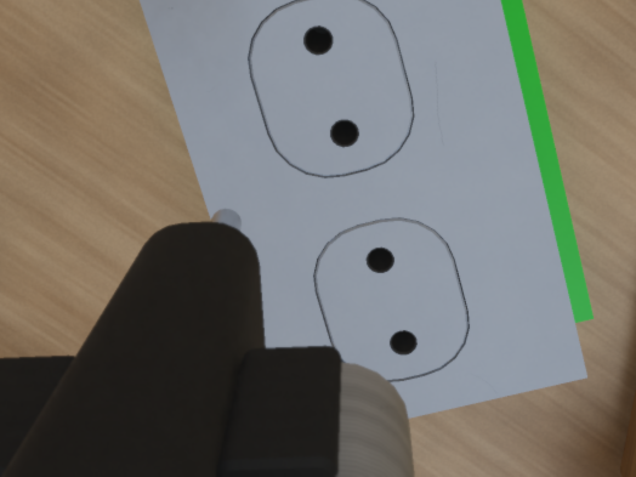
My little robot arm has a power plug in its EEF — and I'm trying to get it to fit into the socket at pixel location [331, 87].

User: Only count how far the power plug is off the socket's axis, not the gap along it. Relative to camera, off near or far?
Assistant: Far

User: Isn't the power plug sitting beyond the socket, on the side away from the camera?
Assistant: Yes

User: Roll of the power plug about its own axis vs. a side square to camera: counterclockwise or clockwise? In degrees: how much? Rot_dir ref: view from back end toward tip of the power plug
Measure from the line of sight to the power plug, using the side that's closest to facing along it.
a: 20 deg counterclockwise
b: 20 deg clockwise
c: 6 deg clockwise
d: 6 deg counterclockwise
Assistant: a

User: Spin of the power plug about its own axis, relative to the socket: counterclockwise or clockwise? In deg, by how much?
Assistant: 12 deg clockwise

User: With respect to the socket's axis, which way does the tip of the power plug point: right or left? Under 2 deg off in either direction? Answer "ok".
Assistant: ok

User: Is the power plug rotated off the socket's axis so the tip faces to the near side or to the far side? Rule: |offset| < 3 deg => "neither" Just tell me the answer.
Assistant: far side

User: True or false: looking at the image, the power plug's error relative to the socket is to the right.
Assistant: False

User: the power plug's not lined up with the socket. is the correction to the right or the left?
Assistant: to the right
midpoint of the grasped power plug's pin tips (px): (231, 284)
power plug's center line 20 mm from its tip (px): (208, 360)
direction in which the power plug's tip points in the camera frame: [-0.01, -0.15, 0.99]
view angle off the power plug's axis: 27 deg
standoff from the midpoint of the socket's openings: 41 mm
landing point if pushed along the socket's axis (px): (264, 176)
